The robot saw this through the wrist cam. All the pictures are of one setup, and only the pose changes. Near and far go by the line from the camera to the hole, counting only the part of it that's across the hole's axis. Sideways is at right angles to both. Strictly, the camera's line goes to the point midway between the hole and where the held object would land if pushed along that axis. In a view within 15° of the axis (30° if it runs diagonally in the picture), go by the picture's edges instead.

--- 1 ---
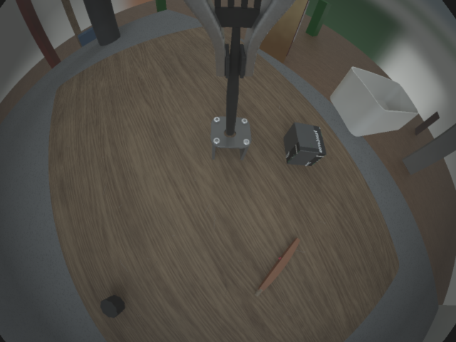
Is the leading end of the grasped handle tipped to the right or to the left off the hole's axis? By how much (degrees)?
Right, 4°
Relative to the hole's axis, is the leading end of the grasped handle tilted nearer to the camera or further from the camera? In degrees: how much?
Further, 5°
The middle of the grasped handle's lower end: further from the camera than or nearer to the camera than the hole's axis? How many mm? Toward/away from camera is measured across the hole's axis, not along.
Nearer, 1.4 mm
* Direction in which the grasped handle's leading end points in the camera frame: [0.00, 0.28, 0.96]
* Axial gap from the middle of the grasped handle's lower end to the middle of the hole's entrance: 0.4 mm

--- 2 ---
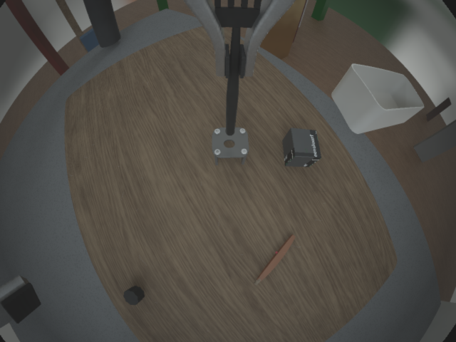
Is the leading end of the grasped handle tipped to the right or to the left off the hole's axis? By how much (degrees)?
0°
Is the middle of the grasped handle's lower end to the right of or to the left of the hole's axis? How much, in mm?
0.0 mm
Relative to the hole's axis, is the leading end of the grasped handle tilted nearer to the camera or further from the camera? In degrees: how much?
0°
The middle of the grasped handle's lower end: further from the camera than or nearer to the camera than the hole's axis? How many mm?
0.0 mm
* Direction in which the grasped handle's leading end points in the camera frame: [0.00, 0.28, 0.96]
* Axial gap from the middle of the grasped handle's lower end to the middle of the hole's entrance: 20.5 mm

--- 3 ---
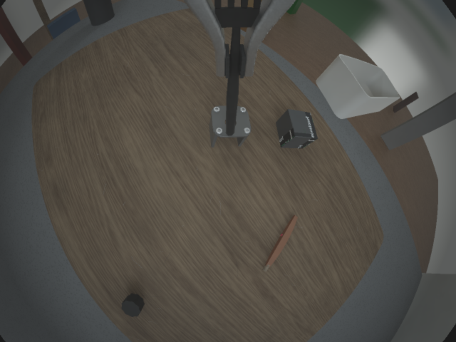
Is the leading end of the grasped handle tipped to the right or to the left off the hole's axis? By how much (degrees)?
Right, 11°
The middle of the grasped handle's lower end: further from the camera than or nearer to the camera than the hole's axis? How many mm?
Nearer, 12.6 mm
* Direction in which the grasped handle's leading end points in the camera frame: [0.00, 0.28, 0.96]
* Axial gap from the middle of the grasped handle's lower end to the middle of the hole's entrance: 0.6 mm

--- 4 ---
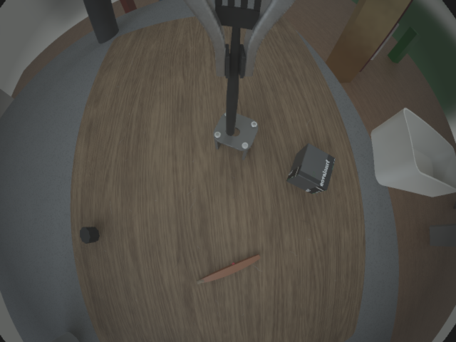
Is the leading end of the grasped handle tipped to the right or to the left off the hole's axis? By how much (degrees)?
Left, 1°
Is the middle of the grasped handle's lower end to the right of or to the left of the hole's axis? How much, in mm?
Left, 3.7 mm
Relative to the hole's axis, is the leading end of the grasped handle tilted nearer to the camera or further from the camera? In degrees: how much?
Nearer, 3°
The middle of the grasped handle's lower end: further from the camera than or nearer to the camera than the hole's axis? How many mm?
Nearer, 3.1 mm
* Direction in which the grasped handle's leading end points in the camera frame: [0.00, 0.28, 0.96]
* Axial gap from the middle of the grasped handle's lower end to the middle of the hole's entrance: 0.3 mm

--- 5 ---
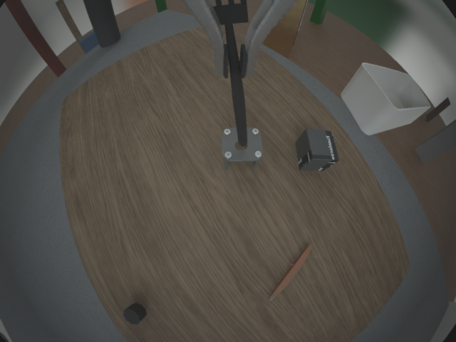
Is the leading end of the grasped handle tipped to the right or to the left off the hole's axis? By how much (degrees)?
Right, 10°
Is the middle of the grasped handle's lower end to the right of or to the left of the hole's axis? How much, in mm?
Right, 1.7 mm
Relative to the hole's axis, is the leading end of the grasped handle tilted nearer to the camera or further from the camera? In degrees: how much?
Nearer, 5°
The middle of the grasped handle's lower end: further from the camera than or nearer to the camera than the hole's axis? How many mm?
Nearer, 1.3 mm
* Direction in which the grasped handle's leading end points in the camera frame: [0.14, 0.43, 0.89]
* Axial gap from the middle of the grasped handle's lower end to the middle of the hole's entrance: 4.3 mm

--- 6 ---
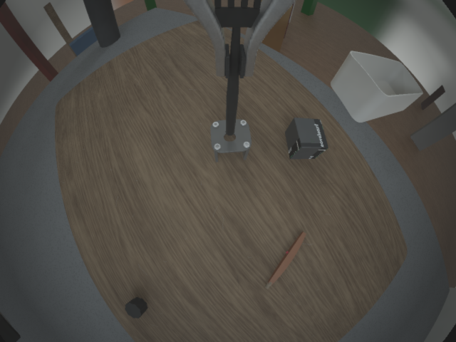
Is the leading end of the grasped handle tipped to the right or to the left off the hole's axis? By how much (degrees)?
0°
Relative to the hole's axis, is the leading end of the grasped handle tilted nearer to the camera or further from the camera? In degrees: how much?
0°
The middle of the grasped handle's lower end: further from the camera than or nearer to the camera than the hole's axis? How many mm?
Further, 1.0 mm
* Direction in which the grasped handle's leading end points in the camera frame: [0.00, 0.28, 0.96]
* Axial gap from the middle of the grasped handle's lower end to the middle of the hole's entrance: 3.8 mm

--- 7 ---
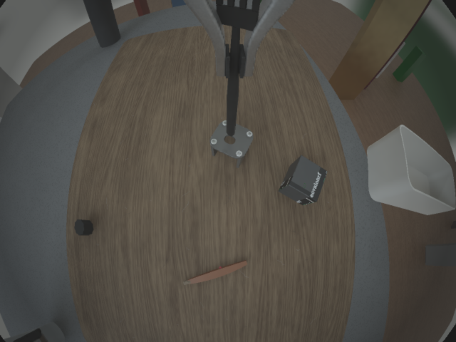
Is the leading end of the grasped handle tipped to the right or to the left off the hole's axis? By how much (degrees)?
0°
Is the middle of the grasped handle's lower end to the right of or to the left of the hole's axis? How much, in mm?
Right, 0.3 mm
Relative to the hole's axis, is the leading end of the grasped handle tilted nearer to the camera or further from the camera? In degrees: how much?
0°
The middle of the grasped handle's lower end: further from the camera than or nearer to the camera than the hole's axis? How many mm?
Further, 0.2 mm
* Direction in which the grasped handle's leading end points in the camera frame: [0.01, 0.29, 0.96]
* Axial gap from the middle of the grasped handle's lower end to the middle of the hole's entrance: 10.3 mm
